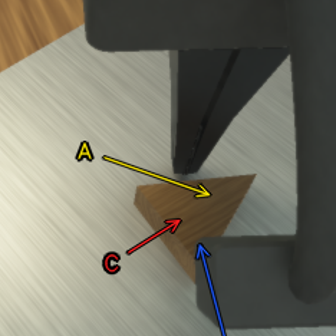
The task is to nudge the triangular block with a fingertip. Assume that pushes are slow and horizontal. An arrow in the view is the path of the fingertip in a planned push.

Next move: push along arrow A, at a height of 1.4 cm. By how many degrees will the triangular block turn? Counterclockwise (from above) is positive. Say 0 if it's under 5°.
-6
